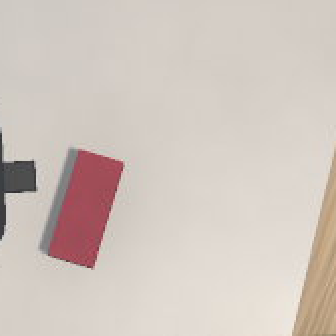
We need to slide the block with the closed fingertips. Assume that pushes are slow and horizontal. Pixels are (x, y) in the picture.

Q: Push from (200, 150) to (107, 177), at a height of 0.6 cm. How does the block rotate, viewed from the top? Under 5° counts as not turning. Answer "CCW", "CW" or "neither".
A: CCW
